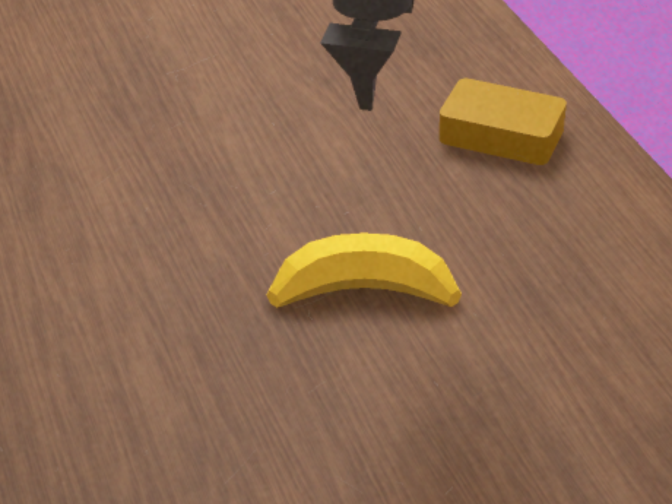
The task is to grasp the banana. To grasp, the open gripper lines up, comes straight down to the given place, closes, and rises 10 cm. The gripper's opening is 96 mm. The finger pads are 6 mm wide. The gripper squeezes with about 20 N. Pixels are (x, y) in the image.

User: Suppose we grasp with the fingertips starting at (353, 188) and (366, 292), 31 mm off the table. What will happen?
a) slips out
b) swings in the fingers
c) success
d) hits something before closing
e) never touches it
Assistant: e
